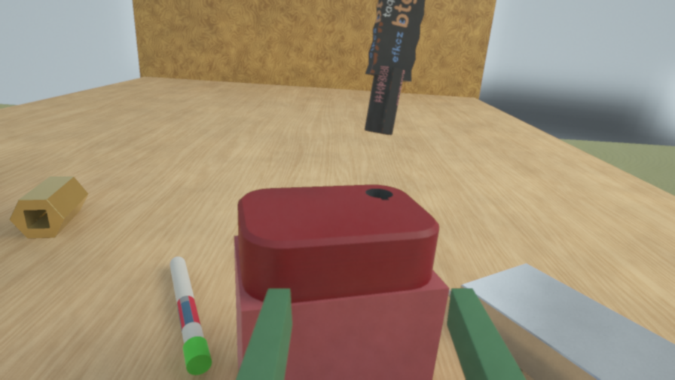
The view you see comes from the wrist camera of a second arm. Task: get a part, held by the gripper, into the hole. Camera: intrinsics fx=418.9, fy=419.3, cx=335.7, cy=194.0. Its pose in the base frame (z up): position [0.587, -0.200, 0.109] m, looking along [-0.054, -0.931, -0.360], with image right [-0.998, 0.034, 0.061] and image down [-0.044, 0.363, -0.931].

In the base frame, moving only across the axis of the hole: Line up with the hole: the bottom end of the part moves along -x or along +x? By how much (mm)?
-x, 2.7 mm

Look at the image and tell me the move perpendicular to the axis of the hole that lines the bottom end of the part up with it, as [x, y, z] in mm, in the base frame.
[-2.7, -0.5, 0.0]

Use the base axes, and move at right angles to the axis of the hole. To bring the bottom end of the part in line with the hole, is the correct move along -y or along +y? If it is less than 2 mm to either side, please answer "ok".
ok

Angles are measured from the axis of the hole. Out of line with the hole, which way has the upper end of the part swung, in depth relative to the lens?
Away from the lens

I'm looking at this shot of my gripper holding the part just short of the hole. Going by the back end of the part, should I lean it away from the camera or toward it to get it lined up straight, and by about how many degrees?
Toward the camera, 10.3°

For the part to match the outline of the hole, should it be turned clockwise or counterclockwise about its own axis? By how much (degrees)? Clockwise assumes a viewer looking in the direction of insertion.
0.0 deg

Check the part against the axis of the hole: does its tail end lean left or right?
Right

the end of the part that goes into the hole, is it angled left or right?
left

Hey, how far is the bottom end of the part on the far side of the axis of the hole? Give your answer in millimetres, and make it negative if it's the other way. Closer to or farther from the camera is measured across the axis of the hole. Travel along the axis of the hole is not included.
-1.0

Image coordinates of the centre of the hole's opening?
(379, 193)

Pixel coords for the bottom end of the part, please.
(378, 132)

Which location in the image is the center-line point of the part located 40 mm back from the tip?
(399, 13)

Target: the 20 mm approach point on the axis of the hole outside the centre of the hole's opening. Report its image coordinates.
(384, 140)

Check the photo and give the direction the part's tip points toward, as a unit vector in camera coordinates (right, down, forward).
[-0.16, 0.97, 0.20]

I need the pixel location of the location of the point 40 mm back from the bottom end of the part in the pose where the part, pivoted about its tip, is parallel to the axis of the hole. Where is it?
(390, 8)

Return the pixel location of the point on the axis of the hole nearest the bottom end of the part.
(385, 132)
